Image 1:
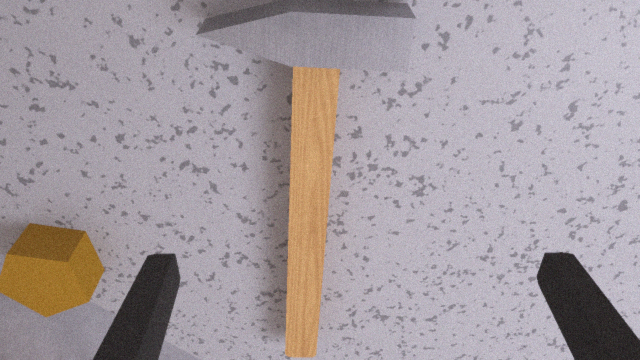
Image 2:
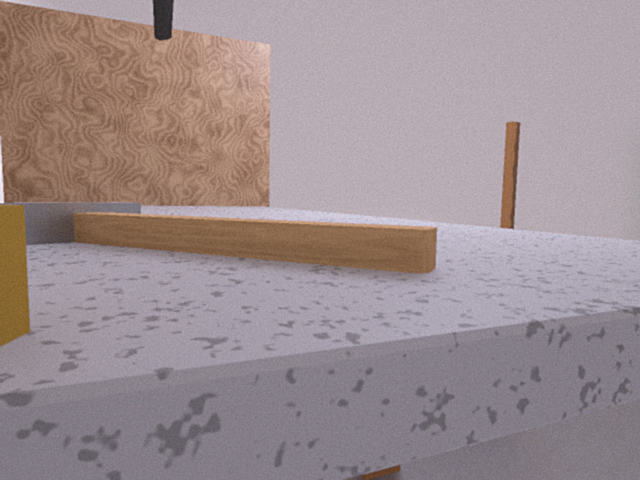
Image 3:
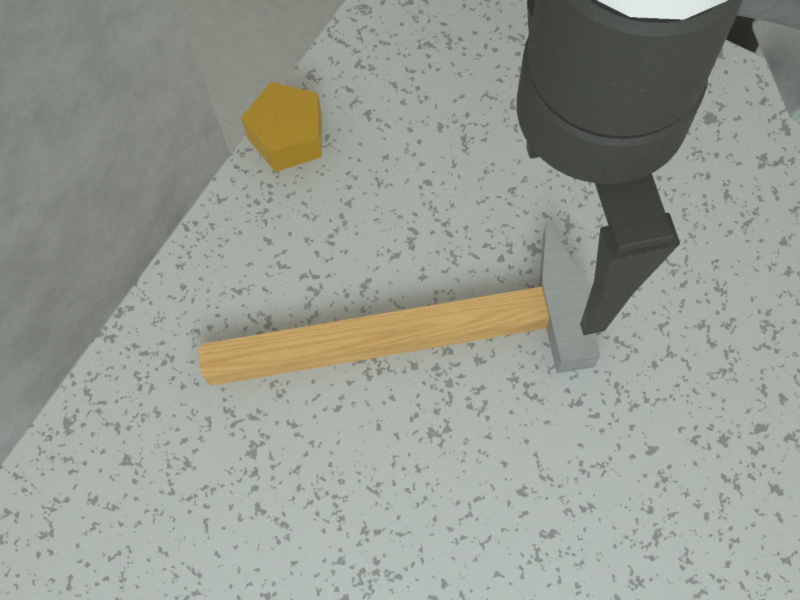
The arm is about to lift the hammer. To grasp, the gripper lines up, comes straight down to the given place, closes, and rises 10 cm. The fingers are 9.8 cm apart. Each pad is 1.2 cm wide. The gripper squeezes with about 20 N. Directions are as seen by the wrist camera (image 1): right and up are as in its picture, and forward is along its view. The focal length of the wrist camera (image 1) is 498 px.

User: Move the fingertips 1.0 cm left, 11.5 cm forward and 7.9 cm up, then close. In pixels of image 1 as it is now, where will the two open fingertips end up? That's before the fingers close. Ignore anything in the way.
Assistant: [223, 68] and [418, 68]

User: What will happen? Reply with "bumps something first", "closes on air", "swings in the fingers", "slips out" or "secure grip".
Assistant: secure grip
